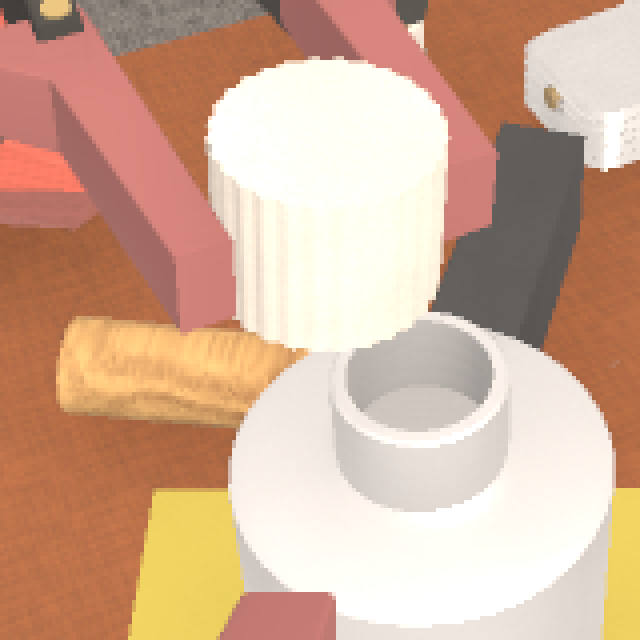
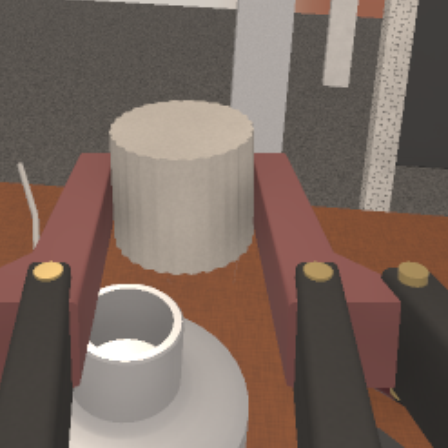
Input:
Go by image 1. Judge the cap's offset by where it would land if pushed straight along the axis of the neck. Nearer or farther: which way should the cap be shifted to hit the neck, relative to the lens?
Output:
Farther

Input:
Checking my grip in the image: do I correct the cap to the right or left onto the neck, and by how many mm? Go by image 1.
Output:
Right, 12.8 mm

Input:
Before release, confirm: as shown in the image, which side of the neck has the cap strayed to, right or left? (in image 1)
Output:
Left

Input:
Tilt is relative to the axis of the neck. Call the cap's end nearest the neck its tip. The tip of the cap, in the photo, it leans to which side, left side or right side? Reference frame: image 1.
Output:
left

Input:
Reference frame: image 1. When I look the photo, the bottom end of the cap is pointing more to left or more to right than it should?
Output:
left
